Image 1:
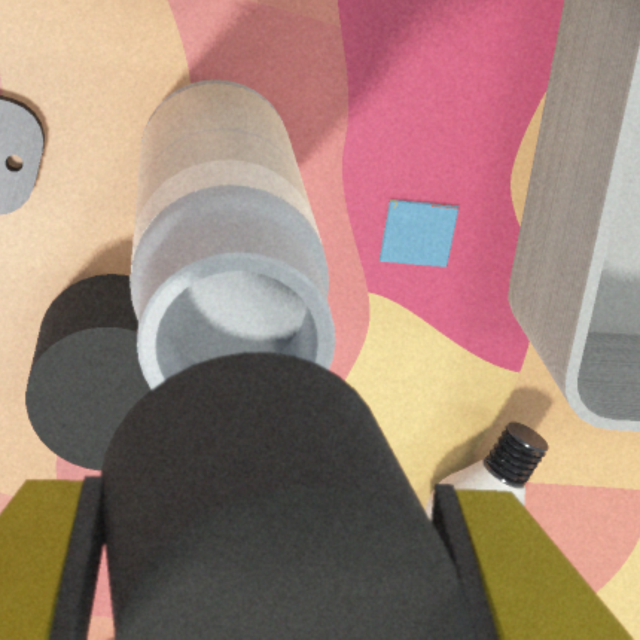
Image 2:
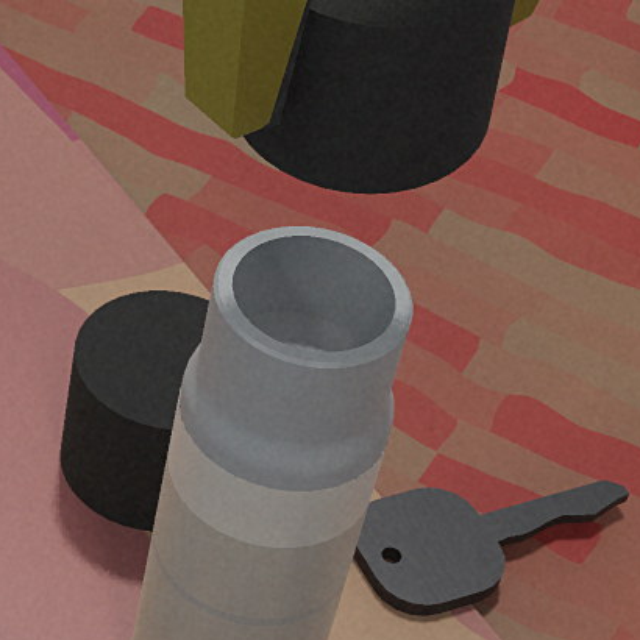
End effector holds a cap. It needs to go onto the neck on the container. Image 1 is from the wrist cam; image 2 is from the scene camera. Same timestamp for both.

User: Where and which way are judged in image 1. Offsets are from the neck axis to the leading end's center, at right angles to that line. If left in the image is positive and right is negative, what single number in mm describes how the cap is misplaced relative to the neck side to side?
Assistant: +0.9 mm

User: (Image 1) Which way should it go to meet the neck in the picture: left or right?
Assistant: Right

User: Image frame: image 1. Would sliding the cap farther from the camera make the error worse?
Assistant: Yes

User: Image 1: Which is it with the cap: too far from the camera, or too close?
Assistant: Too far from the camera, 0.8 mm.

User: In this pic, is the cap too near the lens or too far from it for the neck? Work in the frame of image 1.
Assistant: Too far

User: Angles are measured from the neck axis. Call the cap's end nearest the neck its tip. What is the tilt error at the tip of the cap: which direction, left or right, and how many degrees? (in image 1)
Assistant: Left, 7°

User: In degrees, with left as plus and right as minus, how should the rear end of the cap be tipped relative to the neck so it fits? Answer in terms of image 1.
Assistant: +7°
